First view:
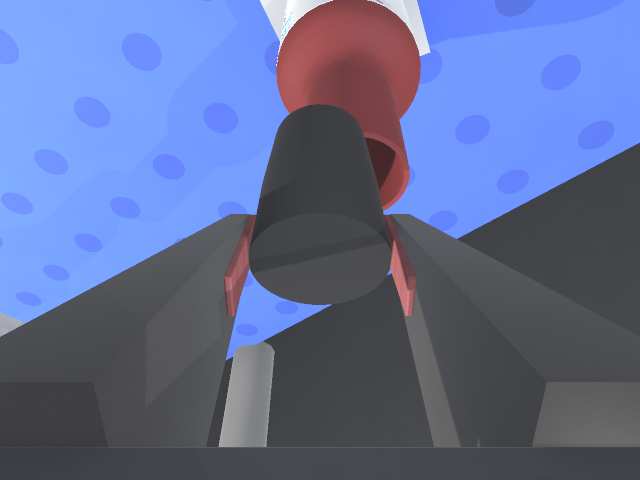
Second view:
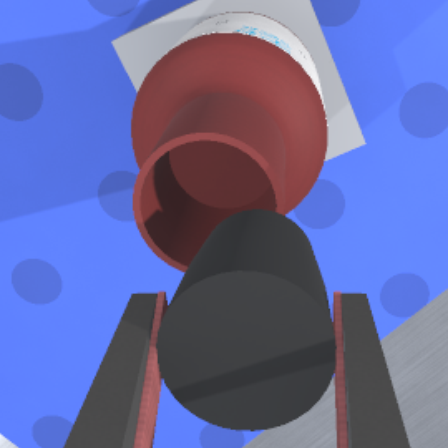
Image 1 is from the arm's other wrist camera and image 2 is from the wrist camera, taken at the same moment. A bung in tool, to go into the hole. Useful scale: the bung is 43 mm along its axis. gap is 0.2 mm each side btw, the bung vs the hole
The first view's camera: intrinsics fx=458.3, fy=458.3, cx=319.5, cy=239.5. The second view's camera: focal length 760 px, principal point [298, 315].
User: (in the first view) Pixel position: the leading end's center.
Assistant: [319, 143]
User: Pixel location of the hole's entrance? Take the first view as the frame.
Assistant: [355, 178]
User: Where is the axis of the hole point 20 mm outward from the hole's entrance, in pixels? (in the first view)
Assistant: [358, 225]
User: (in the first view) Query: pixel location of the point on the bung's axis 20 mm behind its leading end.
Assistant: [319, 192]
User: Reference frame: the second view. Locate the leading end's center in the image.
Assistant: [258, 263]
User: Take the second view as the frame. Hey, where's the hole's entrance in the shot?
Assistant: [208, 208]
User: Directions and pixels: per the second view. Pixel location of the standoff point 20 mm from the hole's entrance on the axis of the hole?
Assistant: [198, 242]
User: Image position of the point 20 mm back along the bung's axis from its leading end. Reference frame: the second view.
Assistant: [253, 300]
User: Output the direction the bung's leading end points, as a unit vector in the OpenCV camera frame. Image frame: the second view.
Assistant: [0.00, -0.42, 0.91]
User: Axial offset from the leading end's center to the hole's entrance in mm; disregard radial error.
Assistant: 0.5 mm
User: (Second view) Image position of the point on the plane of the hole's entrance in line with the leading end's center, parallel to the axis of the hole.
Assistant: [258, 262]
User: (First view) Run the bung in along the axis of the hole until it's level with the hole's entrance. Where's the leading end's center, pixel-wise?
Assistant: [320, 142]
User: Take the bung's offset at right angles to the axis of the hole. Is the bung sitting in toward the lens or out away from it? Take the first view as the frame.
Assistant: in
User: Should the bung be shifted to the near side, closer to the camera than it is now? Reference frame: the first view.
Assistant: No
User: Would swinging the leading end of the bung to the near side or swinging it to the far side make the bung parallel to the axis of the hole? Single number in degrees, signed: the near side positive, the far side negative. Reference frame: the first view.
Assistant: -2
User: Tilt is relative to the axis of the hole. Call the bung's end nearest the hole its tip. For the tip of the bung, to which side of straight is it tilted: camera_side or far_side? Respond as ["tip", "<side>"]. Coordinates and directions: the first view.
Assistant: ["tip", "camera_side"]
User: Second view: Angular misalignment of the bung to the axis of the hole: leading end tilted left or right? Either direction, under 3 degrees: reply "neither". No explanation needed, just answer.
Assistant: neither
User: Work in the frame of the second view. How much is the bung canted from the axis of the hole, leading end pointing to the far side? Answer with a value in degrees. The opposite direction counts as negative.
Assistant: 2
